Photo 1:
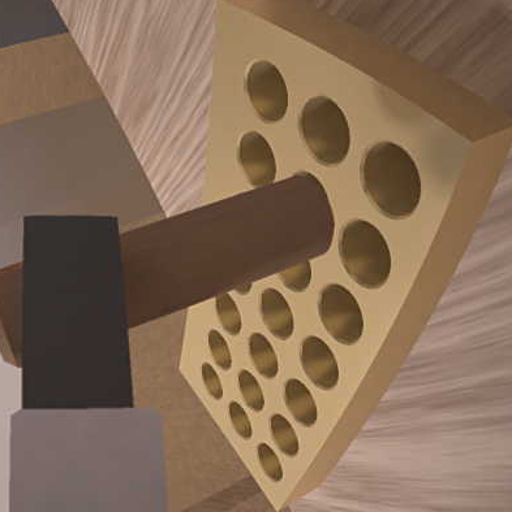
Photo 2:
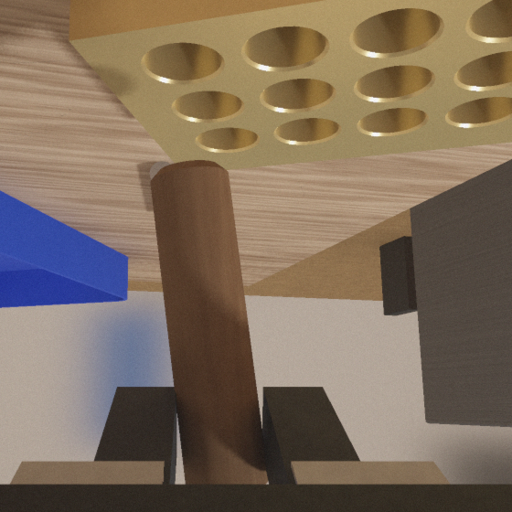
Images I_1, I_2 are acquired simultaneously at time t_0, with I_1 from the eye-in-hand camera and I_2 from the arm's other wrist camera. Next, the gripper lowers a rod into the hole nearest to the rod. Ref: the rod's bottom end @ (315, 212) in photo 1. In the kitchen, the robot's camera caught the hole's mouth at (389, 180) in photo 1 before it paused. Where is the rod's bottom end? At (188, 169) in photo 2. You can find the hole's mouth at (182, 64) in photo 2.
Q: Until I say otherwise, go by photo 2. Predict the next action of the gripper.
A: Swing the rod's tail end 6.8° left and 4.5° towards the camera, pivoting on its tip. Move the rod 1.1 mm left. Then push it straight in.
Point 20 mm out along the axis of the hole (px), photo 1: (332, 202)
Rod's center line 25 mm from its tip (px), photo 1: (210, 250)
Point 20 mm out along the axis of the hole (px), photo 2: (183, 149)
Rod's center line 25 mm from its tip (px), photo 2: (202, 283)
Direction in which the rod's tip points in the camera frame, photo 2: [-0.12, -0.98, 0.13]
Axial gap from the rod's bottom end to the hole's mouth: 24.6 mm
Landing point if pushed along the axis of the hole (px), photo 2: (187, 64)
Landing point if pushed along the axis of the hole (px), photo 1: (387, 183)
